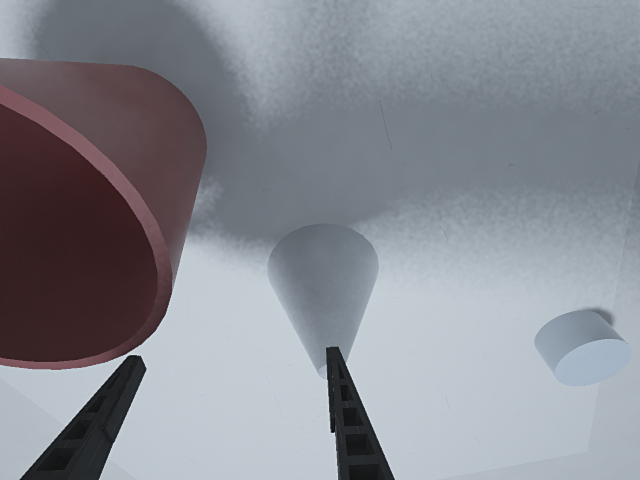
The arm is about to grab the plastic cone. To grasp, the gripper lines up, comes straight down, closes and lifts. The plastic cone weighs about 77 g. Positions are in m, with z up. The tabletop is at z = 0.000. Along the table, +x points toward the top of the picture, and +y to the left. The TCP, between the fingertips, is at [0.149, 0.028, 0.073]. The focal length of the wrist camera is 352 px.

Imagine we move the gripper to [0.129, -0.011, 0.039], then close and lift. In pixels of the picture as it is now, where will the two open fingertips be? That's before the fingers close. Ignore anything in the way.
[263, 326] and [401, 321]

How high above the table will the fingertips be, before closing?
0.039 m

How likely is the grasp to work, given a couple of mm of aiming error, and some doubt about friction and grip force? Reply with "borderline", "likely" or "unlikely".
likely

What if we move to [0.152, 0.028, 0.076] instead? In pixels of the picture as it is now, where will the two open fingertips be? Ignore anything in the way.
[138, 364] and [326, 356]

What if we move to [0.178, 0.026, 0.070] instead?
[131, 295] and [333, 287]
